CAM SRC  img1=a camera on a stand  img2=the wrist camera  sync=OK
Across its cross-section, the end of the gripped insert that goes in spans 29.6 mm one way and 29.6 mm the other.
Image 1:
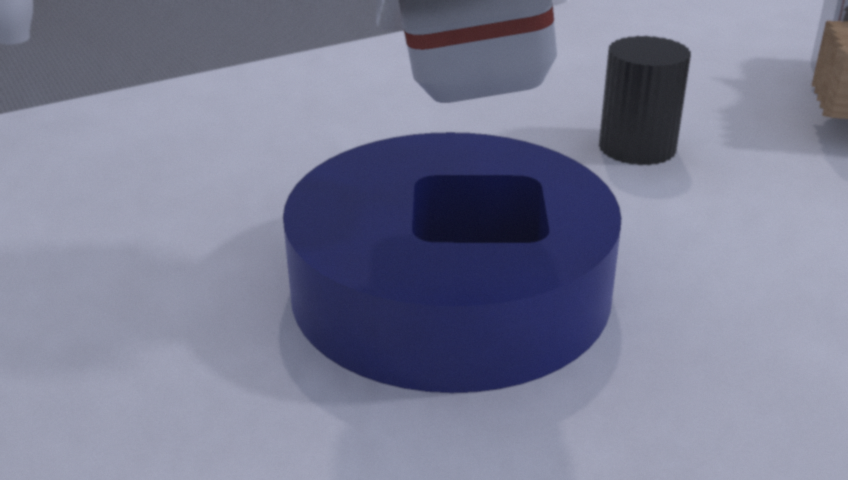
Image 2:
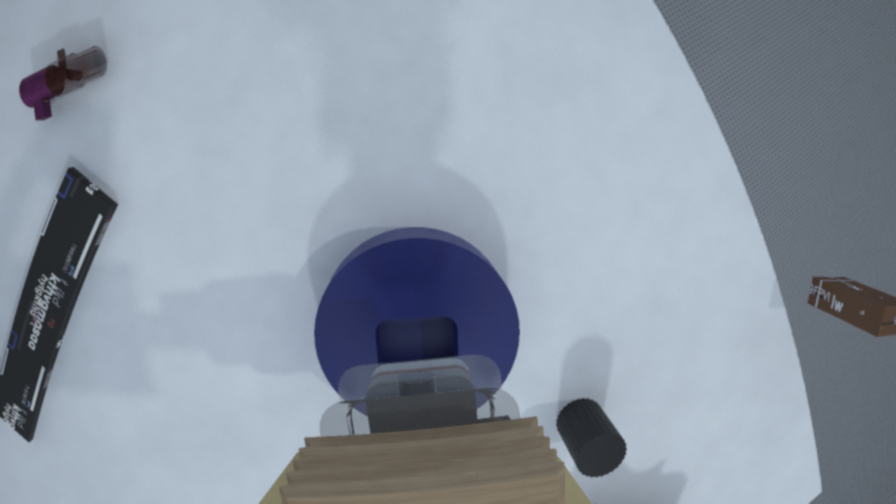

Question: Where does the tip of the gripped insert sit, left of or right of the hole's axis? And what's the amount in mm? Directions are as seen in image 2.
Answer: right, 0.7 mm

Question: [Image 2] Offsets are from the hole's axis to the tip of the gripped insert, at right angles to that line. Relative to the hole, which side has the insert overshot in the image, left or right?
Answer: Right

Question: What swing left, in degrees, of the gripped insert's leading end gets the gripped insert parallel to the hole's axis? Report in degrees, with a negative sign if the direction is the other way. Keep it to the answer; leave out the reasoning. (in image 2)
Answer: +1

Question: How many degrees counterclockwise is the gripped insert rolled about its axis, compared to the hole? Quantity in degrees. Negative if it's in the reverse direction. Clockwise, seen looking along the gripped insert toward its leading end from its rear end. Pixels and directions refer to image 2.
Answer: +3

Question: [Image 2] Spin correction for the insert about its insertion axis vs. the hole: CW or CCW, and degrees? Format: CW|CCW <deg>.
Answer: CW 3

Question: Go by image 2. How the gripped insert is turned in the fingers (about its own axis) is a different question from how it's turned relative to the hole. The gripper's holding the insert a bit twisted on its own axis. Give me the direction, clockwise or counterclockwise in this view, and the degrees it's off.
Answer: Counterclockwise, 7°

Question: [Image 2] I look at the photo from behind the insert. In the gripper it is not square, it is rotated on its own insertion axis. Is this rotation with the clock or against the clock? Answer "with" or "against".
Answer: against

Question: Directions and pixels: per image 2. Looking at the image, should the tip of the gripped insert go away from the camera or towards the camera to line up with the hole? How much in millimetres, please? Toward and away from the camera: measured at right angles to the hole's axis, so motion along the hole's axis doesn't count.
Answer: towards, 0.4 mm

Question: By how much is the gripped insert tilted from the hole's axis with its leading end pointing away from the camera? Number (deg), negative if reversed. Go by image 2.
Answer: +9

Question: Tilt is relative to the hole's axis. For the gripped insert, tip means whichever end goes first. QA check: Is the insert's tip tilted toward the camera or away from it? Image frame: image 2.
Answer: The tip is tilted 9° away from the camera.

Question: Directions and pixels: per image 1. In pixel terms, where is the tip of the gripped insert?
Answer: (484, 73)

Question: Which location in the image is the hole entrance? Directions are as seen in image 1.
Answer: (479, 207)

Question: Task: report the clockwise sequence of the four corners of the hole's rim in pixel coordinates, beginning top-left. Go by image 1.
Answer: (414, 174), (540, 175), (551, 243), (411, 242)

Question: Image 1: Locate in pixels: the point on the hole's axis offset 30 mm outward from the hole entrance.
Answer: (482, 87)

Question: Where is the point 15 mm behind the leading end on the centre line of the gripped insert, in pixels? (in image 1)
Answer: (475, 6)

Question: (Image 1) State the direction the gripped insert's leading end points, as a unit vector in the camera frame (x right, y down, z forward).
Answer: [0.17, 0.82, 0.55]

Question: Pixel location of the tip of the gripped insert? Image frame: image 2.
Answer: (423, 399)

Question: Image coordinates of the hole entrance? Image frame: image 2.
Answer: (418, 356)

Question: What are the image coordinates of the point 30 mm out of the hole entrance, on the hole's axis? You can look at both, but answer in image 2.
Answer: (420, 394)

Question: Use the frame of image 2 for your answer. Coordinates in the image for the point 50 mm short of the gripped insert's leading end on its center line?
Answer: (425, 476)

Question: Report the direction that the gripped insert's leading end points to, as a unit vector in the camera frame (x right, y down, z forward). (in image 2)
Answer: [-0.04, -0.07, 1.00]

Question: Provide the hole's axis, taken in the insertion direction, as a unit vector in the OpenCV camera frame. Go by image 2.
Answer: [-0.07, -0.22, 0.97]

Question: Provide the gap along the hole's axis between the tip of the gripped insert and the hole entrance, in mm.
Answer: 33.1 mm

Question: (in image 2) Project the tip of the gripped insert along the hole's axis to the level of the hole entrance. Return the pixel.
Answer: (419, 356)

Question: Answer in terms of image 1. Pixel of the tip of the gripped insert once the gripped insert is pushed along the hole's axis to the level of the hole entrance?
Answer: (480, 205)

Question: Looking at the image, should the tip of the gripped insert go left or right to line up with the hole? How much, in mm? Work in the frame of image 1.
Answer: left, 0.4 mm

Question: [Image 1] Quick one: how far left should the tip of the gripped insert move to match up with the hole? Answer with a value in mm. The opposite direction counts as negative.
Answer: +0.4
